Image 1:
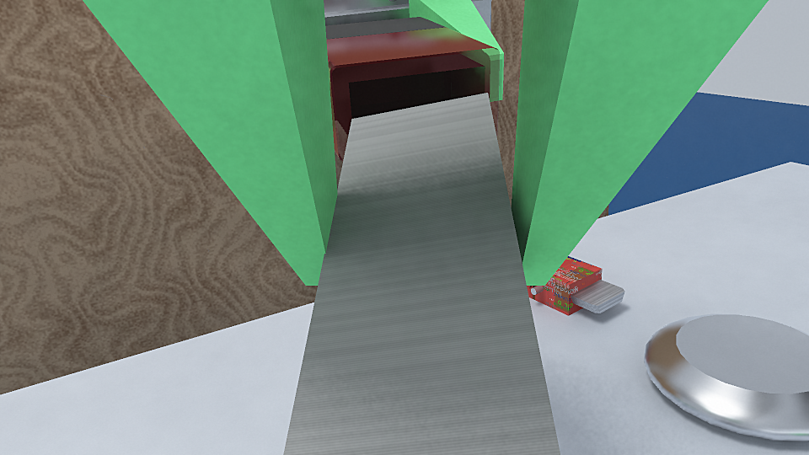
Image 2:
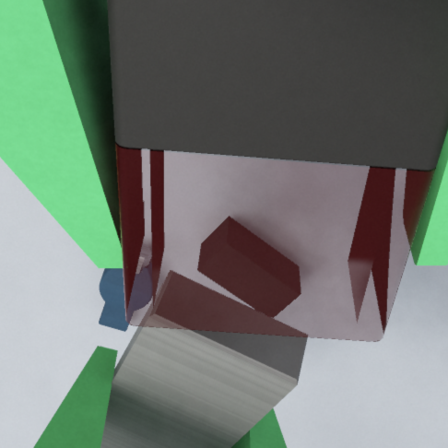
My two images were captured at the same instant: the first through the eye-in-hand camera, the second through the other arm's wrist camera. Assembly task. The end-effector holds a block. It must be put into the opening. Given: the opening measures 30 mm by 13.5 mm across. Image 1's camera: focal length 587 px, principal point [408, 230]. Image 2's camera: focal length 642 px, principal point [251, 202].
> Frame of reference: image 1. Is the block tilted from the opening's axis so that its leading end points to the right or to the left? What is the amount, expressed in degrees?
18° right
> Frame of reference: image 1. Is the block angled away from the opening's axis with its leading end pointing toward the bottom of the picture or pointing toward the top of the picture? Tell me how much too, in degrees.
11° up
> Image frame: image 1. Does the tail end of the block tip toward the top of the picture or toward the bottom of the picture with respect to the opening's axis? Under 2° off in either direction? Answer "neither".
down
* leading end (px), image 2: [233, 324]
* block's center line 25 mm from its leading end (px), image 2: [186, 385]
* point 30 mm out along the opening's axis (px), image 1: [474, 151]
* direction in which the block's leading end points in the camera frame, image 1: [0.02, -0.62, 0.79]
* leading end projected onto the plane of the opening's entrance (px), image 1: [407, 112]
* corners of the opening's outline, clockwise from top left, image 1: [348, 82], [485, 66], [484, 126], [354, 145]
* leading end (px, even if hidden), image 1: [423, 127]
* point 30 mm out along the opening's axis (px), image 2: [242, 400]
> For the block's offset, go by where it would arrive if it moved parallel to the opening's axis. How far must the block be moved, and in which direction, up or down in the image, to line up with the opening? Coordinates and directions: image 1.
1 mm up
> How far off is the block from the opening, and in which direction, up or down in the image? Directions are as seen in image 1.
1 mm down
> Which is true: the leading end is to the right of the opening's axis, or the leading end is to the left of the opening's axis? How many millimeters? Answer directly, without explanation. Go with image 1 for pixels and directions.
3 mm left
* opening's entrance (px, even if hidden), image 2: [256, 284]
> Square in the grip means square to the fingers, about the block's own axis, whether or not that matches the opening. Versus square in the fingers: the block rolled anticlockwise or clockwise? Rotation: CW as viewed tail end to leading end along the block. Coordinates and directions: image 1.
anticlockwise
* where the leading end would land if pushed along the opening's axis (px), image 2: [238, 277]
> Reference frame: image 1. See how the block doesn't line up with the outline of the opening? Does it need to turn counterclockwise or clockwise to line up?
clockwise
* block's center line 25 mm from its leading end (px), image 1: [424, 200]
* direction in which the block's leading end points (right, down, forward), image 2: [0.39, -0.61, -0.69]
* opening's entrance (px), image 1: [420, 105]
